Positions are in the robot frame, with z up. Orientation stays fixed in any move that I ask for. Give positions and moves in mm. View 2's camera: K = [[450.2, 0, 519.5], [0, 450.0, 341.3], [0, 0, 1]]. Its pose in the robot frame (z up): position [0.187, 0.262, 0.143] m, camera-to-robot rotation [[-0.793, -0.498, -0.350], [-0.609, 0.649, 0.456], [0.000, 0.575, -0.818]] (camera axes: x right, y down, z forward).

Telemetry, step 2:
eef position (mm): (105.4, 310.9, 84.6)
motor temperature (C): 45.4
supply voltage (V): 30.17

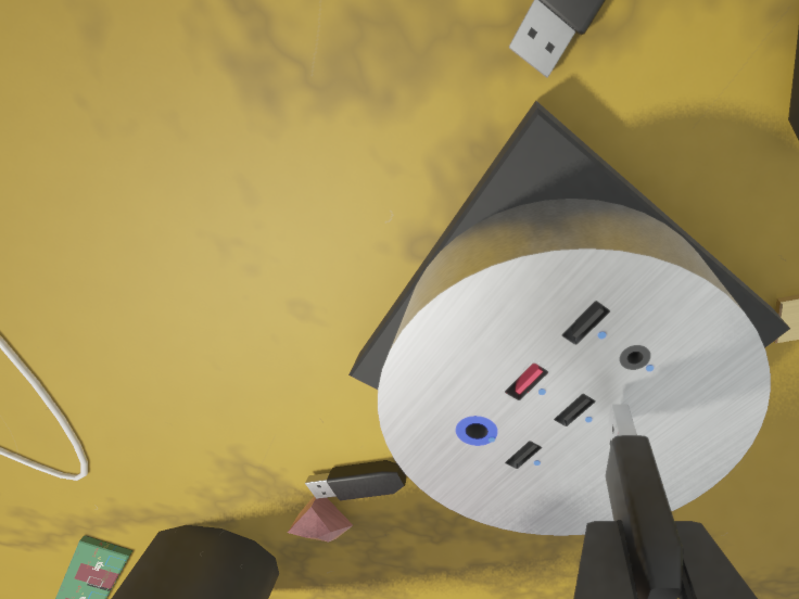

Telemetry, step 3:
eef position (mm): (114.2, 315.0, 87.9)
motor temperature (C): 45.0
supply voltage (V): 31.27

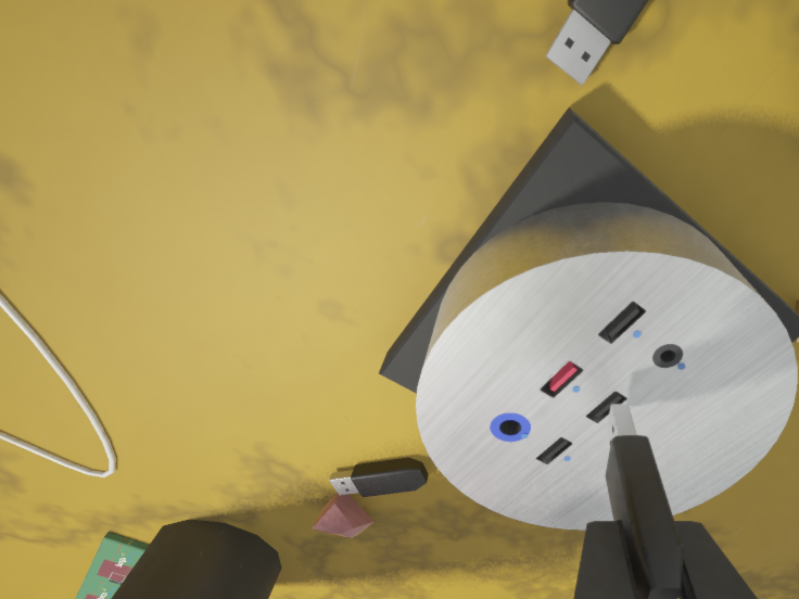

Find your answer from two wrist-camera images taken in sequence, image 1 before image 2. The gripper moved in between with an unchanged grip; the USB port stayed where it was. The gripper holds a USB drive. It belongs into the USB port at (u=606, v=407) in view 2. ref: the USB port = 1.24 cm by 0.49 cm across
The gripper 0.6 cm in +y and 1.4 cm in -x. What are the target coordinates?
(100.2, 321.0, 87.9)
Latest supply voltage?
31.27 V
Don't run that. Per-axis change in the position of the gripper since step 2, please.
(8.8, 4.1, 3.3)
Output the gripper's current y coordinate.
315.0
